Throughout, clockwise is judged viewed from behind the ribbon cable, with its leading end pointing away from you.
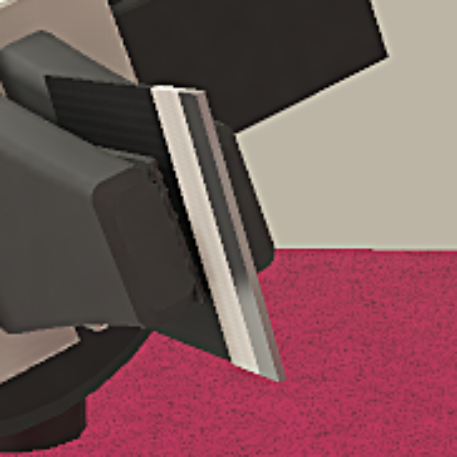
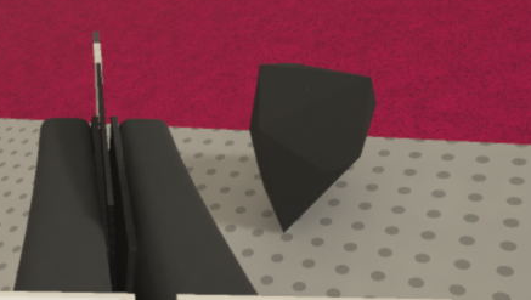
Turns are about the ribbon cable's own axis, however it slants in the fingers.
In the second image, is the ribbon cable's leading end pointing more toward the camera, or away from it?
away

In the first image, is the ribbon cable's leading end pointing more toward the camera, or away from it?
toward

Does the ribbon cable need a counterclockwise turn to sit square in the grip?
no
